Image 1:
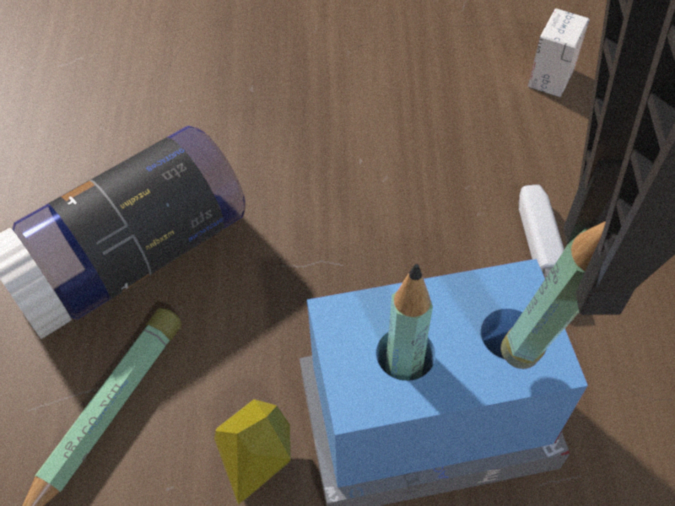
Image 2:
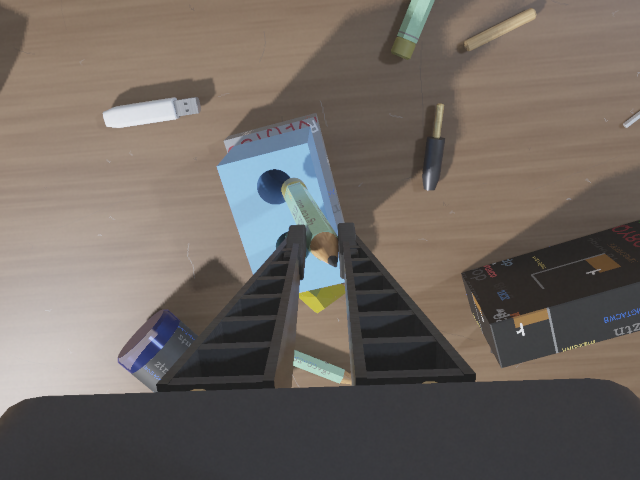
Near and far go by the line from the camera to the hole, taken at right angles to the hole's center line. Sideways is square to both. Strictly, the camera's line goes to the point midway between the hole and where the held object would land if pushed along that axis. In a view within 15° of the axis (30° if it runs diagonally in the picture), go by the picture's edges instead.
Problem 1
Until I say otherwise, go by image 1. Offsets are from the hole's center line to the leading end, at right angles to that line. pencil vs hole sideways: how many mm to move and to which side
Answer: 4.2 mm, left
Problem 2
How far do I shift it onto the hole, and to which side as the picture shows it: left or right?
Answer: 4.2 mm to the left
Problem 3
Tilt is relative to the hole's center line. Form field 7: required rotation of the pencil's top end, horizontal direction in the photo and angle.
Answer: Left, 5°
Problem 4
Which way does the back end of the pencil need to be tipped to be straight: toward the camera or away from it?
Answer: The back end needs to be tipped away from the camera.
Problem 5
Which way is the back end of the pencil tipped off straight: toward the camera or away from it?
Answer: The back end is tipped toward the camera.
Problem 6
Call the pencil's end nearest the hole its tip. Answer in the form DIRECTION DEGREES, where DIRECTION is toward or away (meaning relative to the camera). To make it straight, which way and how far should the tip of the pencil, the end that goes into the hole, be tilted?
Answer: toward 10
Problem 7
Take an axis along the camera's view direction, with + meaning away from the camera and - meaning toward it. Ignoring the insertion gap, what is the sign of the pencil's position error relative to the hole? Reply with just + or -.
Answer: -
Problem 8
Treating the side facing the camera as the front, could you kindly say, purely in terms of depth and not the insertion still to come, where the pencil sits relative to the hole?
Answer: In front of it
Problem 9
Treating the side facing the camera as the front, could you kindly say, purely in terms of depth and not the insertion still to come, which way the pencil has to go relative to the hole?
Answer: Toward the back
